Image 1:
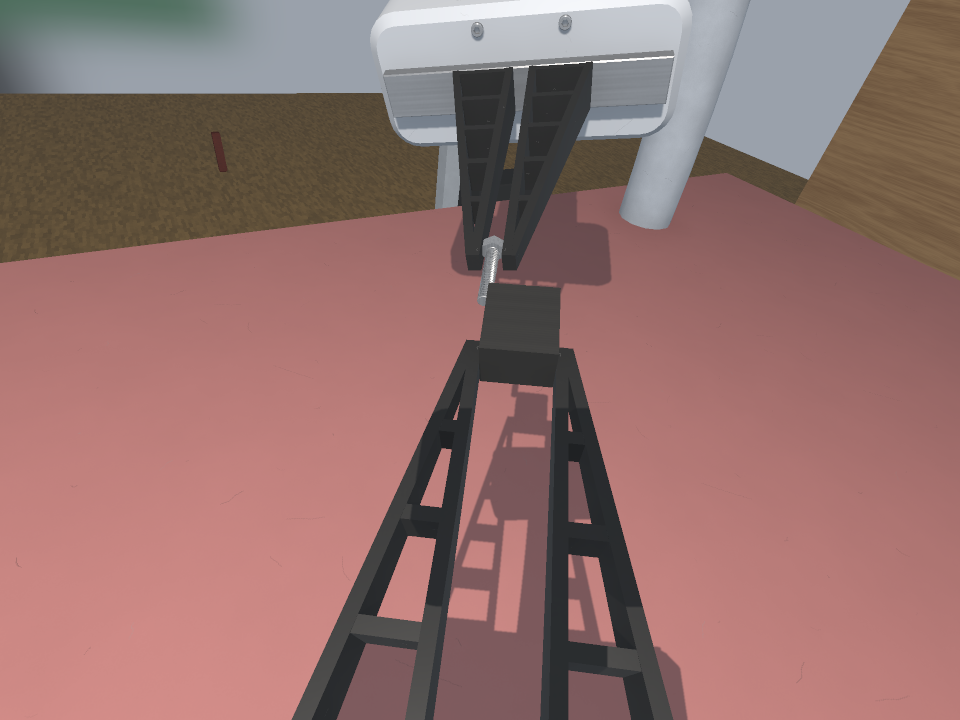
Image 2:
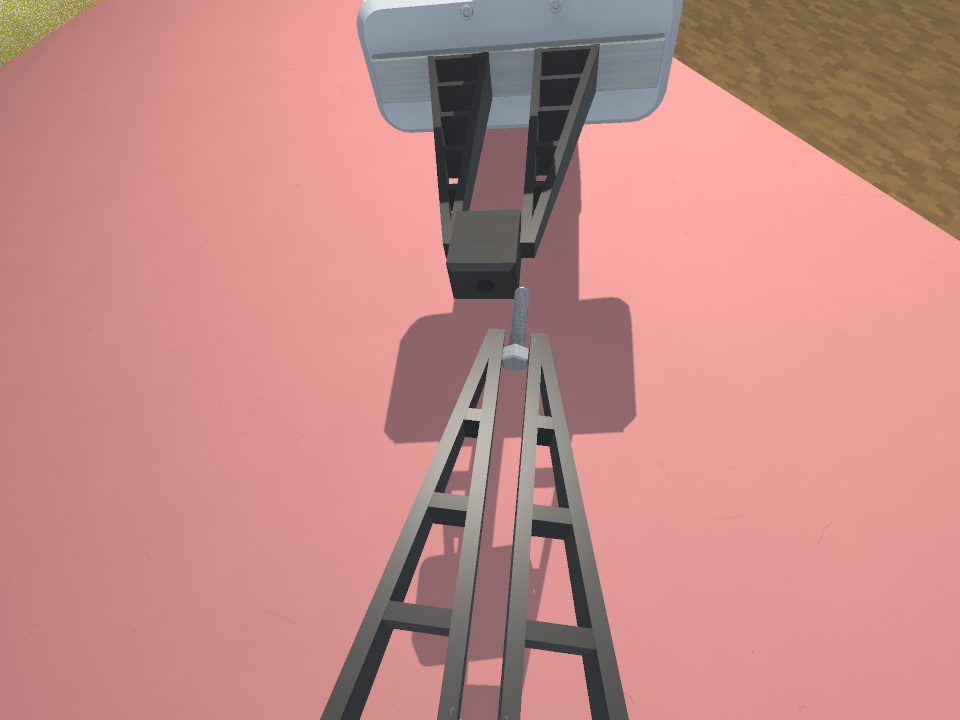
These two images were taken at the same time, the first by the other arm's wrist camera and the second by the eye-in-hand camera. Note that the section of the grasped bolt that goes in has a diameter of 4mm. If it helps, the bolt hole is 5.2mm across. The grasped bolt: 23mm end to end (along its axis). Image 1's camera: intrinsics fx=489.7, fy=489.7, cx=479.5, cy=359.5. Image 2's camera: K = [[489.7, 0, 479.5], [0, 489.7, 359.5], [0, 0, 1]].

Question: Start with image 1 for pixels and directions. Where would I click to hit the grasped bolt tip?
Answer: [484, 301]
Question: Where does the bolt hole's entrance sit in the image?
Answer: [520, 299]
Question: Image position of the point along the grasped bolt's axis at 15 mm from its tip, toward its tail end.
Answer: [490, 263]
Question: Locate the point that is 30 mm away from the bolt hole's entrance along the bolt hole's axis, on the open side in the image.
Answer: [526, 227]
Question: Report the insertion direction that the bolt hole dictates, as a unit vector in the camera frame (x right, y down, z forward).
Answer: [-0.12, 0.80, -0.59]
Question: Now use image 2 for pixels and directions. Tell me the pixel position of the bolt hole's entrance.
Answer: [485, 286]
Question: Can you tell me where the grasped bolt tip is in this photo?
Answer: [522, 292]
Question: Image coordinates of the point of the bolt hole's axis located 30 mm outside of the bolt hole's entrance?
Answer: [472, 381]
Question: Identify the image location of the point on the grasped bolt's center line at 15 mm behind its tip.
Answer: [517, 336]
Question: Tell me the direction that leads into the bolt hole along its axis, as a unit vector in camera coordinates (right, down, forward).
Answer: [0.10, -0.82, 0.57]
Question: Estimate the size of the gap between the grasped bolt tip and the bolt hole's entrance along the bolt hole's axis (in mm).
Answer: 0.2 mm
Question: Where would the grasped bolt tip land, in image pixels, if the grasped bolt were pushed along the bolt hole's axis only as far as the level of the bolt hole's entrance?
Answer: [522, 291]
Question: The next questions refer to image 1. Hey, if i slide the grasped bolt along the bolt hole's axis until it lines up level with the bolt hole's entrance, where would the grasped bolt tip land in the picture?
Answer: [484, 302]
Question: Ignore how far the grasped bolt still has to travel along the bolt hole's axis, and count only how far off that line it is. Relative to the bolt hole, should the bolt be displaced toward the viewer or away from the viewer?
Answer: Toward the viewer
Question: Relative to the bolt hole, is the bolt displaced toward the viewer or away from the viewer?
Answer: Away from the viewer
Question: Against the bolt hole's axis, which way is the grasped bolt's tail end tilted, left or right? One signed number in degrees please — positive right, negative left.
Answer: 1
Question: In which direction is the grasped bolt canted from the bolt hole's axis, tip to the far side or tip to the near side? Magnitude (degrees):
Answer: 0°
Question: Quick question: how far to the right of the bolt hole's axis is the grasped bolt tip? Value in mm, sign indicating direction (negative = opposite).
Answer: -9.5
